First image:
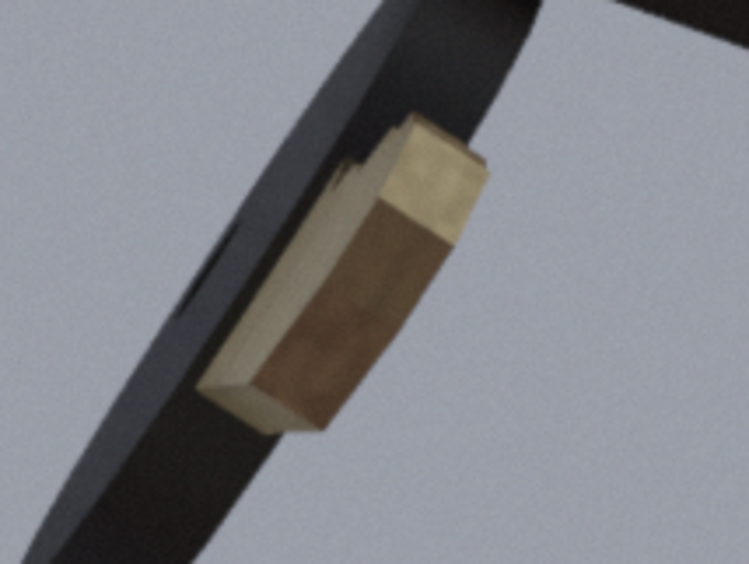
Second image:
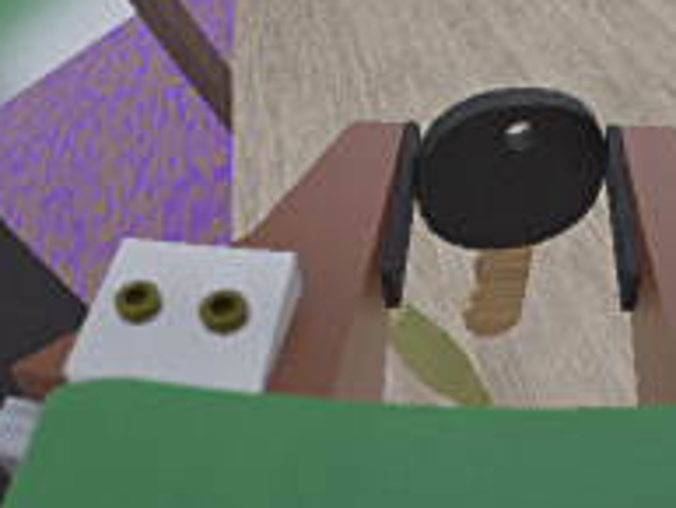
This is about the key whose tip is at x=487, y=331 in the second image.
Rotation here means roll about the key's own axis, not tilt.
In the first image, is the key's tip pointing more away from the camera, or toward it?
Toward
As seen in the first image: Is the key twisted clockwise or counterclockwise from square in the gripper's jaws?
Clockwise
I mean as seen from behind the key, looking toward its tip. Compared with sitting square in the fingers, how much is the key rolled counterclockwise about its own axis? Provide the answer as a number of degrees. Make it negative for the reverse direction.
14
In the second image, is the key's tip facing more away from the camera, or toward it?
Away
